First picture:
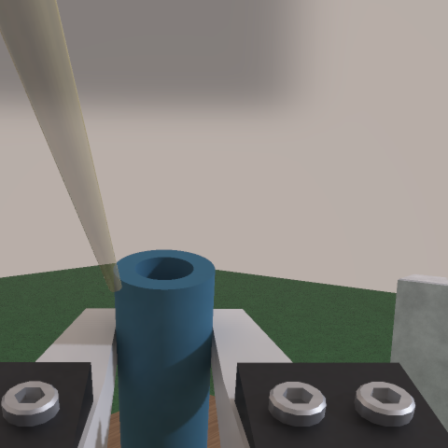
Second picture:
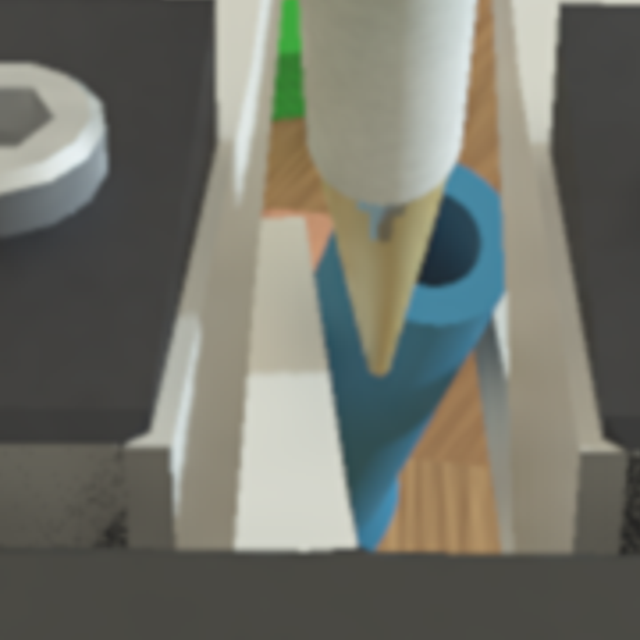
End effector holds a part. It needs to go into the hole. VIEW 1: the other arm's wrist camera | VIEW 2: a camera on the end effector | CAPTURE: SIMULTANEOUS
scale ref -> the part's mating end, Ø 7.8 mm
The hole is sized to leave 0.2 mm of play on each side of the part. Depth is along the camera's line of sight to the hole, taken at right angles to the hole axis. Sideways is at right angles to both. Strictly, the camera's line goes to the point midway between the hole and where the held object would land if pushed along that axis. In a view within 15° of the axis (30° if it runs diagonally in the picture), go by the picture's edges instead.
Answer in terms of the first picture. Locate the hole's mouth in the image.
(164, 268)
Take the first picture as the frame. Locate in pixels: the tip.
(115, 288)
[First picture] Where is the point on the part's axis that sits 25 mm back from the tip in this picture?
(47, 77)
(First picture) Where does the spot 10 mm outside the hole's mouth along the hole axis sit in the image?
(164, 198)
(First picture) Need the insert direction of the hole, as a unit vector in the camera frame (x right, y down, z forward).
[0.00, 0.90, 0.44]
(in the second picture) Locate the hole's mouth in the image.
(429, 237)
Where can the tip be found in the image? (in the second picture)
(378, 364)
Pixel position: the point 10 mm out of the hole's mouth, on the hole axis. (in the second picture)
(460, 175)
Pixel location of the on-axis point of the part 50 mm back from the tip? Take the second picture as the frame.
(385, 101)
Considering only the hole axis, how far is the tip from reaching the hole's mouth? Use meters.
0.002 m
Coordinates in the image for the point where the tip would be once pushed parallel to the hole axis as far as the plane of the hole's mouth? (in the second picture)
(373, 374)
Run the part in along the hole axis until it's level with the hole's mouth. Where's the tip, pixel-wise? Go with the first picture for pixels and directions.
(116, 302)
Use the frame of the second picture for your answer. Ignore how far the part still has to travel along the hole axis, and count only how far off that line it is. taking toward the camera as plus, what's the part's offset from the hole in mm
+12 mm
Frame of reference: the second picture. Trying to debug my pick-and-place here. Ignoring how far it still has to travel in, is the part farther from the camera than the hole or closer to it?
Closer
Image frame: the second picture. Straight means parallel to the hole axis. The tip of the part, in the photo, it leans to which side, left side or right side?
right
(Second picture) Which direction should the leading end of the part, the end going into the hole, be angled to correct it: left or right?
left
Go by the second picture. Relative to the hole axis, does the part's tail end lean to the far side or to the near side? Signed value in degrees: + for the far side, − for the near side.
-13
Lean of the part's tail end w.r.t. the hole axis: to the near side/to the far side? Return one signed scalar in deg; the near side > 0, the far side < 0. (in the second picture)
13
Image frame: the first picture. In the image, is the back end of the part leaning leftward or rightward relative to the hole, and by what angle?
Leftward, 13°
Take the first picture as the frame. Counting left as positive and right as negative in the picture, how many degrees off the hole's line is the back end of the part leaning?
13°
